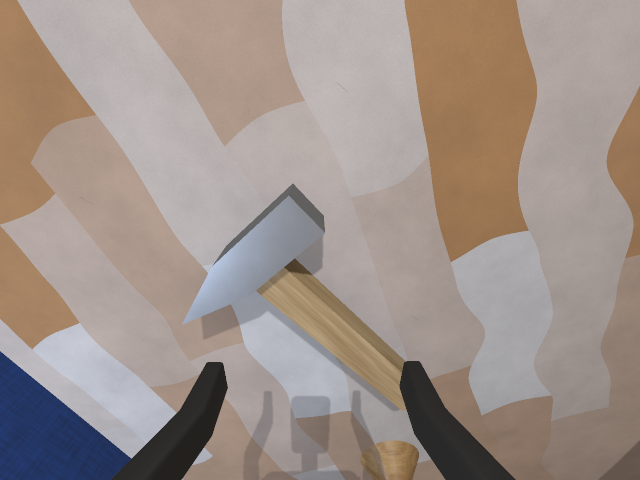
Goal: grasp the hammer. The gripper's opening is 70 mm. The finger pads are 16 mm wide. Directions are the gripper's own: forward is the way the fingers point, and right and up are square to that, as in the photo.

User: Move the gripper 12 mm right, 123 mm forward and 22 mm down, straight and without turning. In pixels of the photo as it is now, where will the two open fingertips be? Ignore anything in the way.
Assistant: (287, 267) and (370, 267)

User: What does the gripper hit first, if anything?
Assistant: The hammer

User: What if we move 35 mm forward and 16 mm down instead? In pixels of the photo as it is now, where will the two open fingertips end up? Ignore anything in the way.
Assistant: (249, 340) and (378, 339)
